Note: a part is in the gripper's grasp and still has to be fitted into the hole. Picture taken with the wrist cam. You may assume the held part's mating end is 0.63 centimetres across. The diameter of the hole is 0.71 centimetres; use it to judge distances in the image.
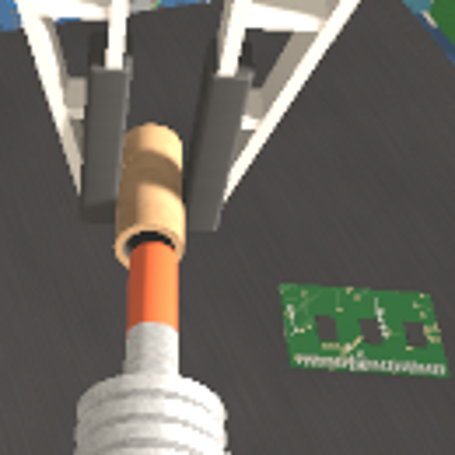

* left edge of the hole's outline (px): [124, 248]

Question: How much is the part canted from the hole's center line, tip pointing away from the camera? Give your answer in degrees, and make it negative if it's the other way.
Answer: -4

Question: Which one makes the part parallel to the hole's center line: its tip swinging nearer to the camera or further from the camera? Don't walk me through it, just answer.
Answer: further
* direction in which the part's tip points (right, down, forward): [0.10, -0.75, 0.66]
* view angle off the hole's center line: 44°
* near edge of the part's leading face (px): [153, 241]
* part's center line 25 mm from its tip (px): [150, 416]
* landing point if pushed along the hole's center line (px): [153, 199]
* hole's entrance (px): [149, 249]

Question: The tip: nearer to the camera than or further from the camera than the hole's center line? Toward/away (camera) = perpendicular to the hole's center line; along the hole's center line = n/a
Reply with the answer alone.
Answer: nearer

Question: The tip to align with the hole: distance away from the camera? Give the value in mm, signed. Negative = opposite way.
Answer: 9.8
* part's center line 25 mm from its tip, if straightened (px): [151, 407]
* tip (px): [152, 257]

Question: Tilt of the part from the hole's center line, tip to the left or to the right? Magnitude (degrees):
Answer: 0°
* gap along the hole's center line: 11.6 mm
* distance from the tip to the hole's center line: 9.8 mm
